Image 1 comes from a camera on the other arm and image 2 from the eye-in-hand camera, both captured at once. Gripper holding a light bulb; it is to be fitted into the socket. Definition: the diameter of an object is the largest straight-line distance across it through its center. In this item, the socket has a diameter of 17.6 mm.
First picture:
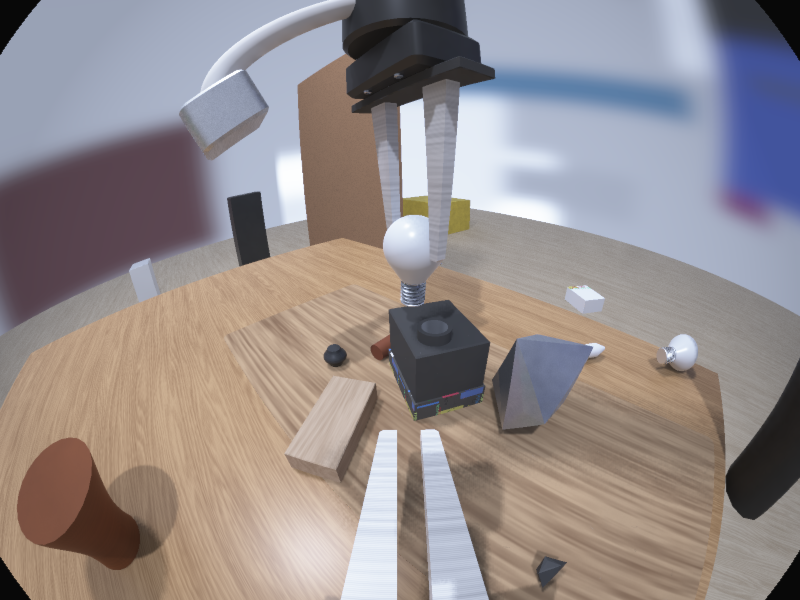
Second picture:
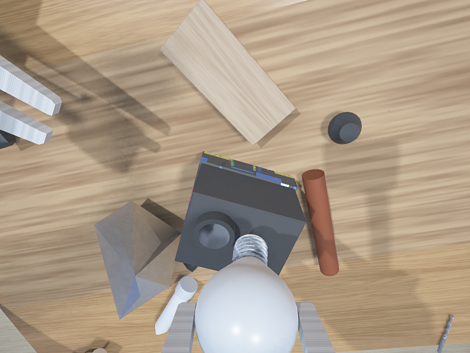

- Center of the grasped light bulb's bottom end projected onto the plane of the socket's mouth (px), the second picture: (250, 232)
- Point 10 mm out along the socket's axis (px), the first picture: (435, 313)
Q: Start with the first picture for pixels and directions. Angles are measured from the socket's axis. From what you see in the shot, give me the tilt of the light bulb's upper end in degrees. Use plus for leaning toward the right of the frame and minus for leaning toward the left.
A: 2°
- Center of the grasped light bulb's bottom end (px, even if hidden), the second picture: (250, 246)
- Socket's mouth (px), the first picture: (434, 326)
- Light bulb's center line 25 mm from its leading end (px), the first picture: (413, 267)
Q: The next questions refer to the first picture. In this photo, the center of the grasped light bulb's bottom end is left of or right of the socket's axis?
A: Left
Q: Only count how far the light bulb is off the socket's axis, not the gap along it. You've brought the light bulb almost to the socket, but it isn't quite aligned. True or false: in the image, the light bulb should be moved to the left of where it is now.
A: False
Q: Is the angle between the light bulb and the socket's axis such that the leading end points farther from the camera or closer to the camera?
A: Farther
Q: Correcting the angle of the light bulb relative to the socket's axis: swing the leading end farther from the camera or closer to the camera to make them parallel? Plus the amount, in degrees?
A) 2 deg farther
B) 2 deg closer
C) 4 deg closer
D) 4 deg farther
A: C
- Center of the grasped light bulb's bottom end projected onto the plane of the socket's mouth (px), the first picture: (412, 315)
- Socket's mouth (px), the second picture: (213, 236)
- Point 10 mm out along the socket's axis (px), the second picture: (211, 248)
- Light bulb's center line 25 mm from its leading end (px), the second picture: (248, 285)
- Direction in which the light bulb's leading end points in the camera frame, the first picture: [-0.01, 0.86, 0.52]
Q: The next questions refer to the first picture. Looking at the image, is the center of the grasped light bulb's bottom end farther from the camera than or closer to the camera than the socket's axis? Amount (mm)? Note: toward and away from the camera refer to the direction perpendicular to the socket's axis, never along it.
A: 13.9 mm farther
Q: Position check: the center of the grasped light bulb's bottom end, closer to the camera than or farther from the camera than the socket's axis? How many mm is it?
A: 13.9 mm farther
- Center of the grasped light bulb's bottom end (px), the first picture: (412, 301)
